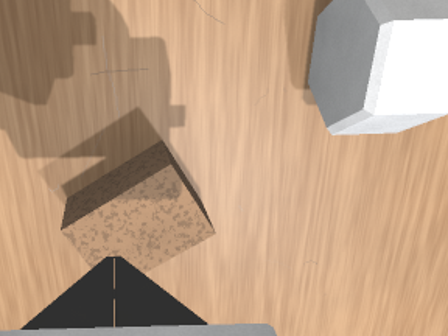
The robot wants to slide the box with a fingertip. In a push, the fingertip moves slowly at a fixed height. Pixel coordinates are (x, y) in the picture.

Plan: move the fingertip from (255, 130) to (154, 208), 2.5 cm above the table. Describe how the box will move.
It slides along with almost no turn.
